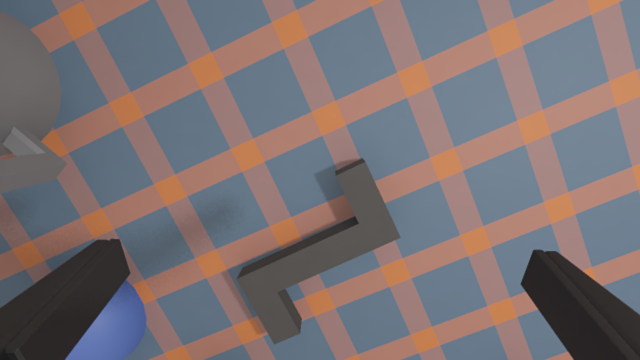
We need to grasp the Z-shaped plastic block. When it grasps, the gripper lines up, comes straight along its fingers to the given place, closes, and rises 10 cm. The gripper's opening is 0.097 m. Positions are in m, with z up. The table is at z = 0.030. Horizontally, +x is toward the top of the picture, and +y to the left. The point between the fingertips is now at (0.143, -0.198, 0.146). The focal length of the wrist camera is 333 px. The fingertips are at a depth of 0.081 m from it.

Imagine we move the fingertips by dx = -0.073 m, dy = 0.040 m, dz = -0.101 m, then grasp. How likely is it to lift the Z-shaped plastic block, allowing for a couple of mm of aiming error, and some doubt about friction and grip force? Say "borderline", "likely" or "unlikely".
borderline

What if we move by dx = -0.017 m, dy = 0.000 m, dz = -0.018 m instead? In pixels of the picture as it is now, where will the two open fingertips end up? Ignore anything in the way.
(167, 283) and (483, 292)

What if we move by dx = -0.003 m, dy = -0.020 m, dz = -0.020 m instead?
(230, 237) and (551, 245)
